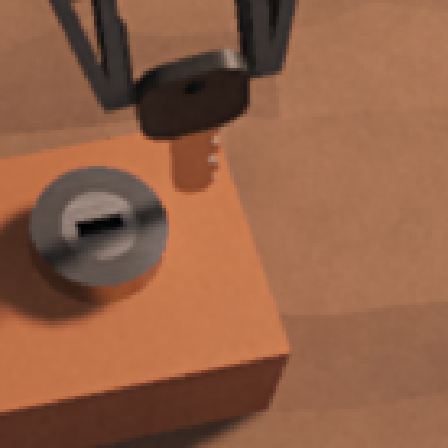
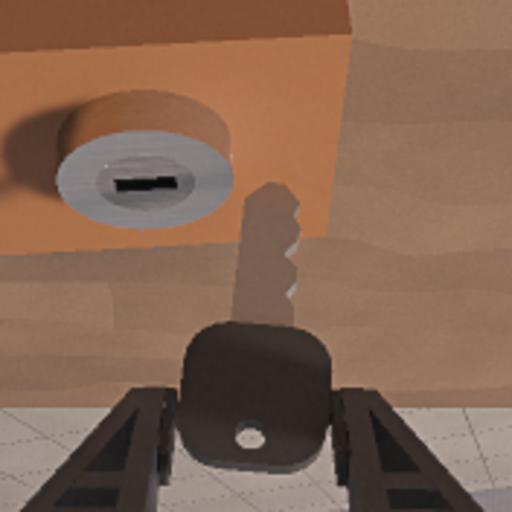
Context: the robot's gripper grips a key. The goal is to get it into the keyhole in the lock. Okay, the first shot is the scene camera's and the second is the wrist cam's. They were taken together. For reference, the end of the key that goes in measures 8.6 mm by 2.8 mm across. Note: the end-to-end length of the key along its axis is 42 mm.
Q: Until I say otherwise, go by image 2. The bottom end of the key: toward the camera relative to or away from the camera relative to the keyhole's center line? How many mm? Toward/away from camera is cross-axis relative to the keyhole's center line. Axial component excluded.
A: toward, 2.5 mm
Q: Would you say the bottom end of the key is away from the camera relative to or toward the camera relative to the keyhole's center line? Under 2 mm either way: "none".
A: toward
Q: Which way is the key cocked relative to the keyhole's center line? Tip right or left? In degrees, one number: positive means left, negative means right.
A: -9.0
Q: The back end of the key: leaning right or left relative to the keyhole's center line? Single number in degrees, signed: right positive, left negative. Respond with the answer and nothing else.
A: -9.0
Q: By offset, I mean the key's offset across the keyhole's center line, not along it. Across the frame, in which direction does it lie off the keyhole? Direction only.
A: right
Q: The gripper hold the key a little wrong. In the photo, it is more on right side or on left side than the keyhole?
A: Right side
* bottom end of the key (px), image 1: [195, 185]
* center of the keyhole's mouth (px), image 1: [99, 225]
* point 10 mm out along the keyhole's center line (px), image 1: [104, 198]
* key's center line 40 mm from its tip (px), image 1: [191, 73]
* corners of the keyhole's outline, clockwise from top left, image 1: [73, 222], [120, 212], [125, 228], [78, 237]
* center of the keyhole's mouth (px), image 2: [145, 183]
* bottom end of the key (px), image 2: [275, 188]
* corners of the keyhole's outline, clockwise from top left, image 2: [113, 179], [176, 175], [177, 188], [116, 191]
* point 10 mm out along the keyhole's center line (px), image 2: [147, 242]
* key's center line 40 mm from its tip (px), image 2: [249, 449]
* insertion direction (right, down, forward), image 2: [-0.06, -0.92, 0.39]
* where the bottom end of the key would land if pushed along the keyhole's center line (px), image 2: [274, 167]
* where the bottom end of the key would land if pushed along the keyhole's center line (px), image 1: [193, 195]
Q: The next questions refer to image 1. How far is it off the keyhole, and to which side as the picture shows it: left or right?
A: 16.0 mm to the right
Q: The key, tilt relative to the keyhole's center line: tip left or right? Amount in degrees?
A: right, 8.0°
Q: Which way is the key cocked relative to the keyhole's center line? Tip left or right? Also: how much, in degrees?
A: right, 8.0°
